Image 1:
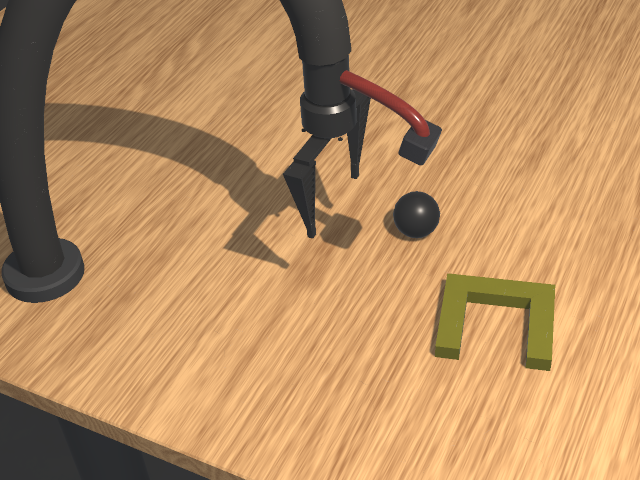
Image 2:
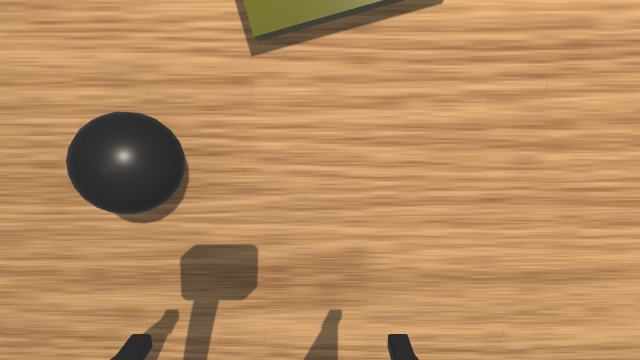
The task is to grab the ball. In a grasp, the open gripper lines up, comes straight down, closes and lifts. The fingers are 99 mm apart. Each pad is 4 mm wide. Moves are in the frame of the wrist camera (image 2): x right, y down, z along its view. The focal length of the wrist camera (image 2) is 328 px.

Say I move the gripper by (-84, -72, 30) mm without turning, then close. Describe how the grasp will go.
It's held firmly, and lifts cleanly.

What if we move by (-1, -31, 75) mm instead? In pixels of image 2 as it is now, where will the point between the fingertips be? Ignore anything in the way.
(285, 235)

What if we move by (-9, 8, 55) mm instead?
(268, 308)

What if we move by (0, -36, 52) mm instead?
(283, 235)

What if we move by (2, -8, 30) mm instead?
(282, 296)

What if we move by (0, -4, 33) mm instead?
(279, 301)

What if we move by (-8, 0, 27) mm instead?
(261, 314)
